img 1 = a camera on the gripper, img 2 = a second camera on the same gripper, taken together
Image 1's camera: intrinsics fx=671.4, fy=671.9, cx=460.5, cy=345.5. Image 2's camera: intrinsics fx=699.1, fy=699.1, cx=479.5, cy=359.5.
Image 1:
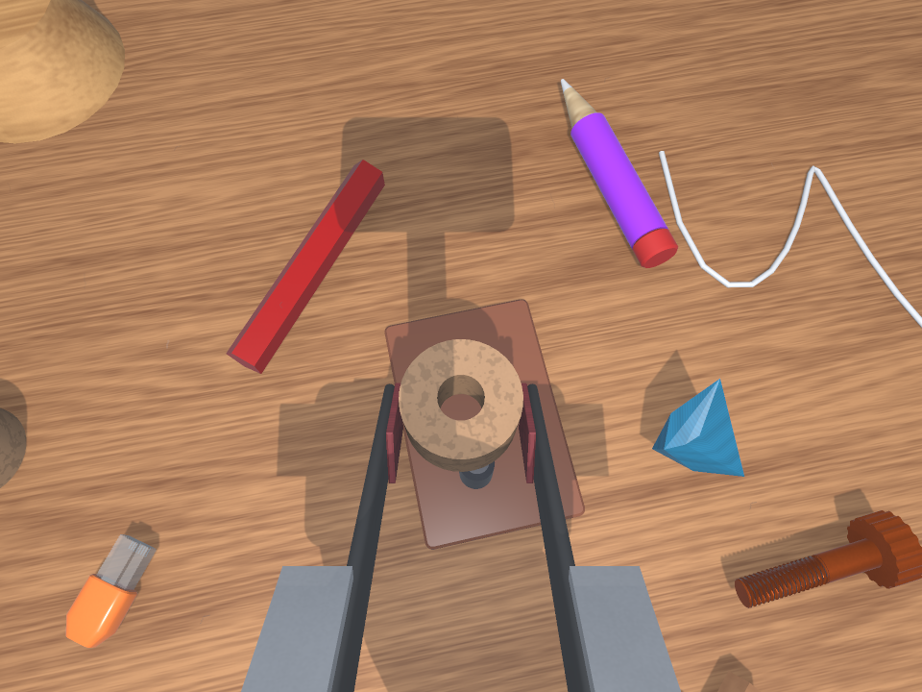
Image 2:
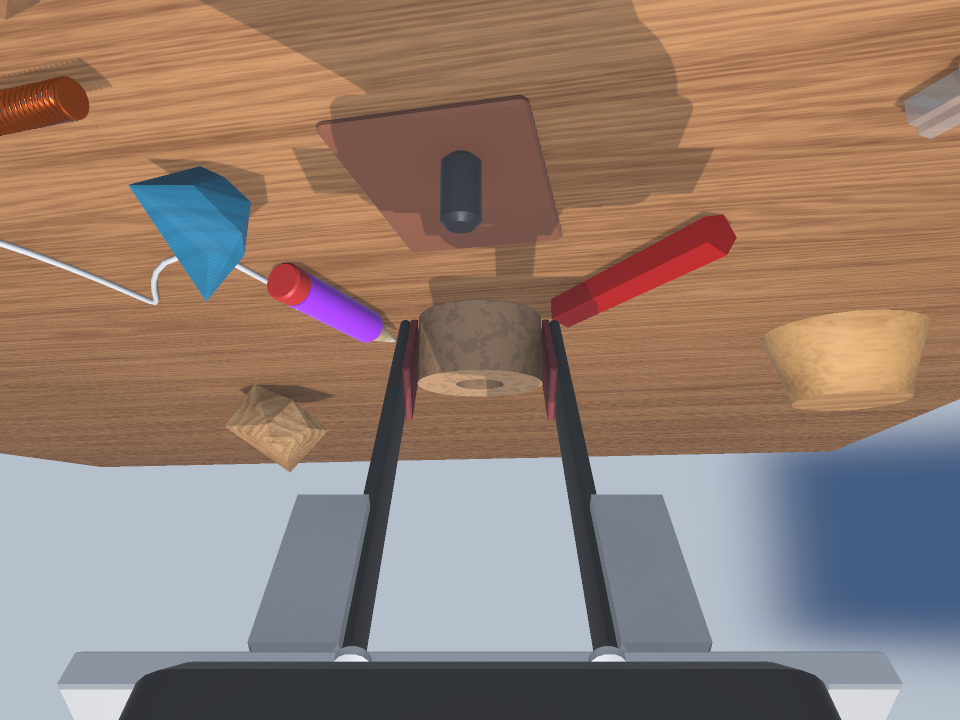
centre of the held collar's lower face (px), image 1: [461, 414]
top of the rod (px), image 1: [477, 461]
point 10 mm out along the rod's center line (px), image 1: [477, 456]
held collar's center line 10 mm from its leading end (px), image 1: [461, 406]
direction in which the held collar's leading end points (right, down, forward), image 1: [0.00, 0.35, 0.94]
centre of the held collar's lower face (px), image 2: [479, 319]
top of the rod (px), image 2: [460, 227]
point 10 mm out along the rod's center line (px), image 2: [460, 260]
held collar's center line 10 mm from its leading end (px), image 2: [479, 352]
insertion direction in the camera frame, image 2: [0.00, -0.97, 0.25]
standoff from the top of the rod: 24.2 mm
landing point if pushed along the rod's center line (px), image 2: [479, 241]
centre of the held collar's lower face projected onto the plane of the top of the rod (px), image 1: [461, 432]

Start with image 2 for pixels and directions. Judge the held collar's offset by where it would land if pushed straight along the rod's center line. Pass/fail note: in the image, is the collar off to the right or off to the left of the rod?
Off to the right

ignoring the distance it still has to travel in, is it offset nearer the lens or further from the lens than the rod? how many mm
further from the lens, 9.9 mm

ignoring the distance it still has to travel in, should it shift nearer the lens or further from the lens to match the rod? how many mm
nearer the lens, 9.9 mm
